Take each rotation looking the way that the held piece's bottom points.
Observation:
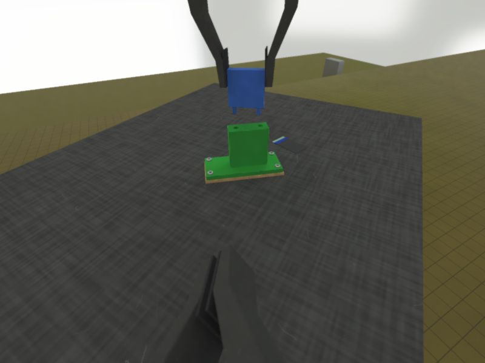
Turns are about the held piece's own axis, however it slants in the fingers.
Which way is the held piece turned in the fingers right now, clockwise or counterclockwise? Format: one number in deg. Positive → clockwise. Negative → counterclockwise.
0

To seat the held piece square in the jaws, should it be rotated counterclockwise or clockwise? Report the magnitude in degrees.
0°
